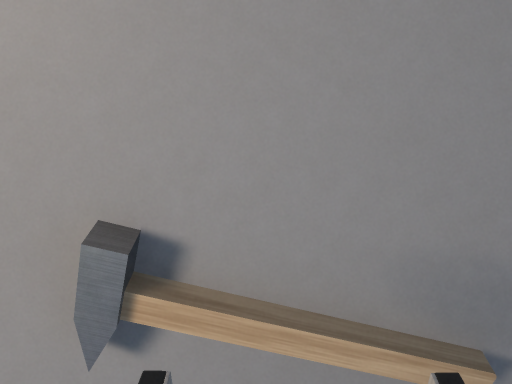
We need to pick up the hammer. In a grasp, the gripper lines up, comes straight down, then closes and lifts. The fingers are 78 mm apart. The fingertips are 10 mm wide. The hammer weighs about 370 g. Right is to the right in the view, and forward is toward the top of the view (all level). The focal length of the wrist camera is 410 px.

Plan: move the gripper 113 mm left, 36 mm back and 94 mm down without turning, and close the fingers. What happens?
It's held firmly, and lifts cleanly.

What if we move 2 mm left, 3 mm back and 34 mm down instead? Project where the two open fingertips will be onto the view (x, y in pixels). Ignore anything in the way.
(186, 310) and (389, 311)

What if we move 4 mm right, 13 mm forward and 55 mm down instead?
(206, 247) and (395, 247)

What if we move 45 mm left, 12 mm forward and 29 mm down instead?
(62, 287) and (278, 287)

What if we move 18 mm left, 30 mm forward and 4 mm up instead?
(90, 318) and (384, 319)
